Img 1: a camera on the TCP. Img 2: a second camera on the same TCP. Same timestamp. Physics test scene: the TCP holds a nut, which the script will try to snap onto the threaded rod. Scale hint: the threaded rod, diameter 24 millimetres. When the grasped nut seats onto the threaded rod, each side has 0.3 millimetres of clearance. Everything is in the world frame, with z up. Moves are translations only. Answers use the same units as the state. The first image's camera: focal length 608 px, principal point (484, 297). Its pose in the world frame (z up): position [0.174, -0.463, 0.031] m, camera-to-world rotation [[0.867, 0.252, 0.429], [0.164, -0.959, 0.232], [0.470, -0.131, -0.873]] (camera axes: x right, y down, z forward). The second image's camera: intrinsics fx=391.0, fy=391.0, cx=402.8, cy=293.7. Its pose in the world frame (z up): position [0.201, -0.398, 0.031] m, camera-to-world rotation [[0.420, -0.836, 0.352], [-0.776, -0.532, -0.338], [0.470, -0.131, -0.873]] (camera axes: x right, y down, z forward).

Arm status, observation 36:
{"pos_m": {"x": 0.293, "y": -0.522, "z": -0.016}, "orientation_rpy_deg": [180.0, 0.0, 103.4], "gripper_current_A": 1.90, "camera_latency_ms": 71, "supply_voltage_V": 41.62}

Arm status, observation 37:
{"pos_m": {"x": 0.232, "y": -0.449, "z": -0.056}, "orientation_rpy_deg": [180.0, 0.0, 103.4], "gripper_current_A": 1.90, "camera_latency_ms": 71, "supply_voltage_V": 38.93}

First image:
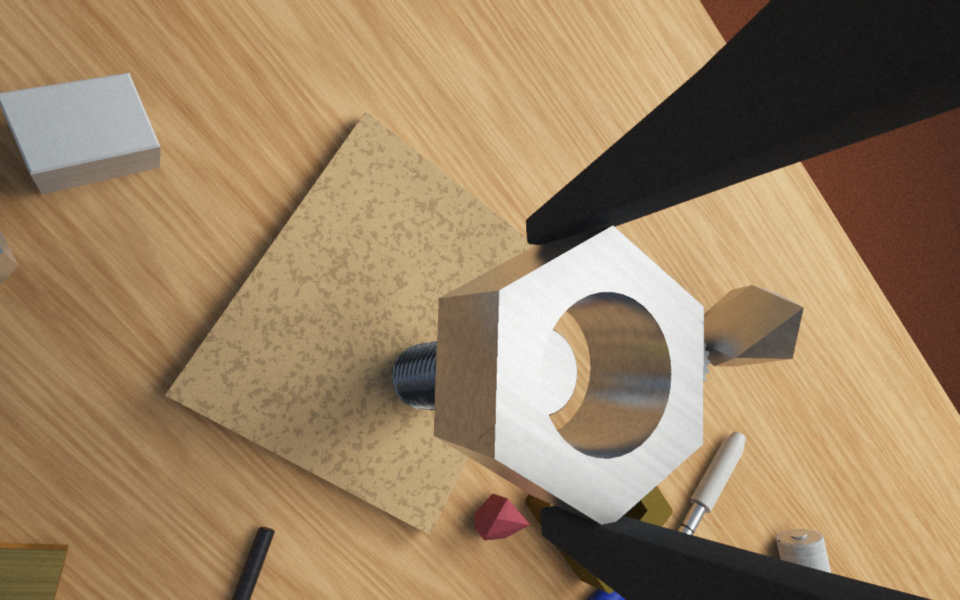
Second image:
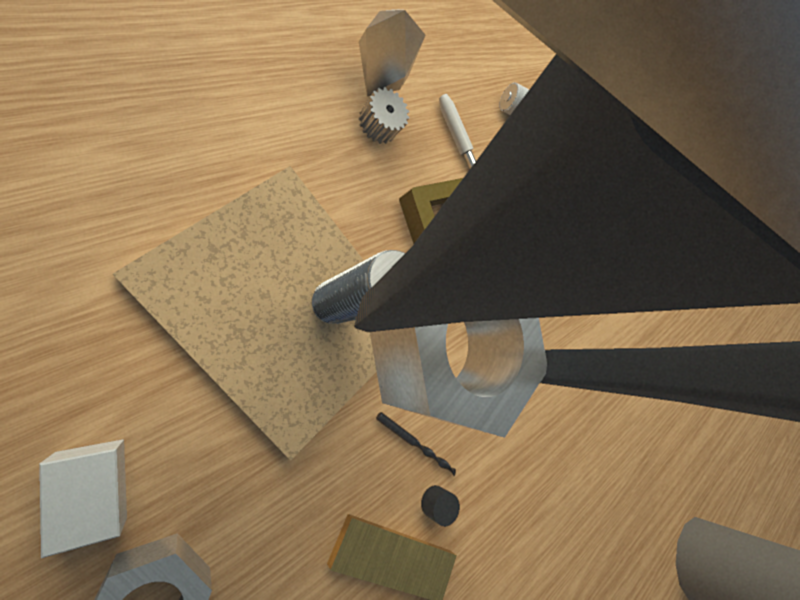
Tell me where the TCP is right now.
{"x": 0.232, "y": -0.449, "z": -0.056}
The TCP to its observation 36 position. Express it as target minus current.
{"x": 0.061, "y": -0.073, "z": 0.040}
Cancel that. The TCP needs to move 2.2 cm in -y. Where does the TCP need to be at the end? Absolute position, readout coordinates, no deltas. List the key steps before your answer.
Now at {"x": 0.232, "y": -0.449, "z": -0.056}
Move by {"x": 0.000, "y": -0.022, "z": 0.000}
x: 0.232 + 0.000 = 0.232
y: -0.449 - 0.022 = -0.471
z: -0.056 + 0.000 = -0.056
Final answer: {"x": 0.232, "y": -0.471, "z": -0.056}
